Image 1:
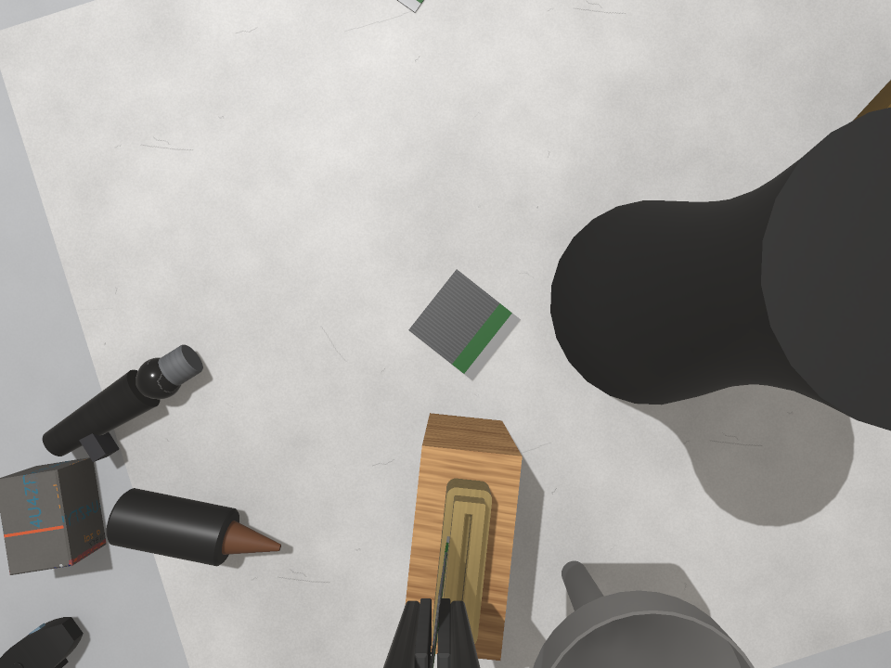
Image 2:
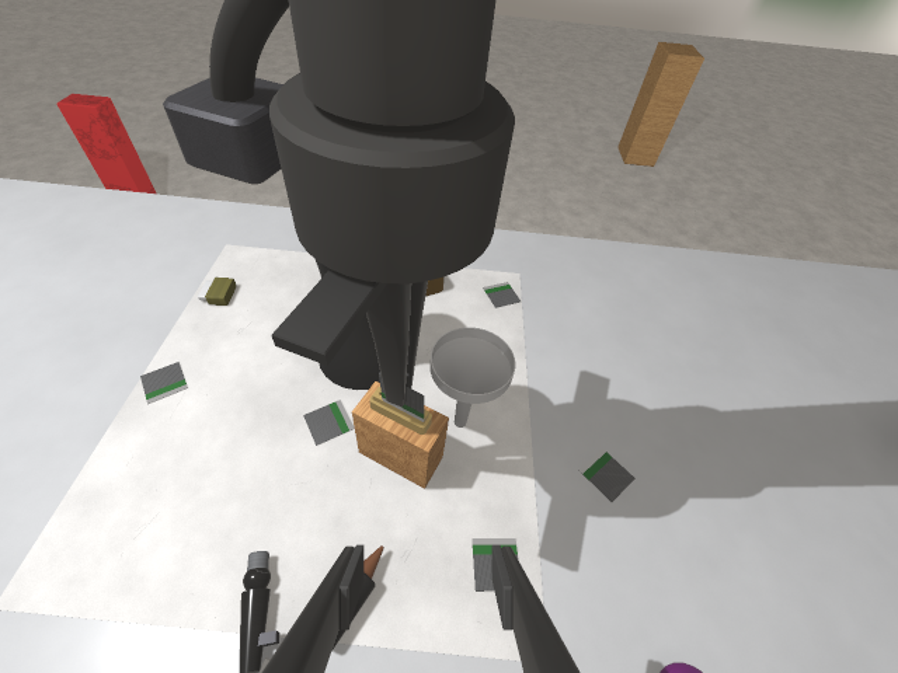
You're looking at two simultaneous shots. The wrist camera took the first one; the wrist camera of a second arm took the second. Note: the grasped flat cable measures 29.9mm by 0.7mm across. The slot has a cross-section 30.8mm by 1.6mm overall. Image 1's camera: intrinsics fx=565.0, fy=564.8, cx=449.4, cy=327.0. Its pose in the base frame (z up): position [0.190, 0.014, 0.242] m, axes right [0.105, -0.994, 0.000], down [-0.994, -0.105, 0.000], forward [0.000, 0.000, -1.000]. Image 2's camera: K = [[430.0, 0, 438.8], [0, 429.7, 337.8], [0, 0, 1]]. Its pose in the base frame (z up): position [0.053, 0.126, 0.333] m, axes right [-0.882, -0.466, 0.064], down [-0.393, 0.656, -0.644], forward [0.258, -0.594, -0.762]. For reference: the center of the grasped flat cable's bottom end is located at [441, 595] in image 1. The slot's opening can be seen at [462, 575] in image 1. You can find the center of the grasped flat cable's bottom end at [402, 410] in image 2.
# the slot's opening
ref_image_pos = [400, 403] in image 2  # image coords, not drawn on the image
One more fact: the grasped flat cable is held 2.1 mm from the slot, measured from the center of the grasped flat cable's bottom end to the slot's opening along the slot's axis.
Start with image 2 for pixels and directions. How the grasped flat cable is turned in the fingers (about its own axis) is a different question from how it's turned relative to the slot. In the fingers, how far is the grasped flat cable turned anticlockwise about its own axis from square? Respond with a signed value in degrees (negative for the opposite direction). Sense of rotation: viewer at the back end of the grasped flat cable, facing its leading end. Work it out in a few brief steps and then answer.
Across its leading end, its midline runs from [383, 400] to [423, 421]
Square in the fingers, that would run from [381, 402] to [424, 419]
So it's rolled about 7° clockwise
=> -7
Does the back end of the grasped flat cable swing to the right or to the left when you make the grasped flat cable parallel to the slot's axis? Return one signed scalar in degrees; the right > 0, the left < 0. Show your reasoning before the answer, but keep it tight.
Leading end at [402, 410]
10 mm back along its center line: [402, 402]
If it were straight, that would be at [402, 402]
The difference has a component of 0.5 px to the left
At about 1.68 px/mm, that's 0.5 / 1.68 = 0.3 mm
Its back end leans asin(0.3 / 10) = 2° that way, so its leading end points to the right
=> +2
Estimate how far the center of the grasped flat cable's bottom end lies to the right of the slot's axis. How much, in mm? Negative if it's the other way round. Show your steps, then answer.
Leading end at [402, 410], slot at [400, 403]
Gap along the axis ≈ 2.1 mm
Pushed straight in, it lands at [402, 412]
Its miss has a component of 2.4 px to the right
Scale that way ≈ 1.61 px/mm
Offset = 2.4 / 1.61 = 1.5 mm
=> +1.5
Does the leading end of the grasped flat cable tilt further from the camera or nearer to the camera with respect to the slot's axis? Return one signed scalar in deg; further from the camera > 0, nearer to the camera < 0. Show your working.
If it were straight, the grasped flat cable would be seen about 31° from end-on
It's seen about 28° from end-on
Its back end leans 31 - 28 = 3° nearer to the camera, so its leading end points further from the camera
=> +3
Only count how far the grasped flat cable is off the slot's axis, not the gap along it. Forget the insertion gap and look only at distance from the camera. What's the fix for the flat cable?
Move it away from the camera.
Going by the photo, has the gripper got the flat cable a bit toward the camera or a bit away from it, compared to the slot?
A bit toward the camera, 6.6 mm.
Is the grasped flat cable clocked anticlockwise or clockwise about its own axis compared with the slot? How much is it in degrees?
clockwise, 1°
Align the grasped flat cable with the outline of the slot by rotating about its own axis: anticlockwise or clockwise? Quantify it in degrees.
anticlockwise, 1°
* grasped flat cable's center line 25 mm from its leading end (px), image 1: [432, 652]
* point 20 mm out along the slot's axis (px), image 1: [464, 615]
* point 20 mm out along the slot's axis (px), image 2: [400, 385]
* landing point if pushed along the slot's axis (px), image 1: [441, 591]
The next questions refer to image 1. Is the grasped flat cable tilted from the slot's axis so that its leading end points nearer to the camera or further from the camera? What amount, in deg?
0°
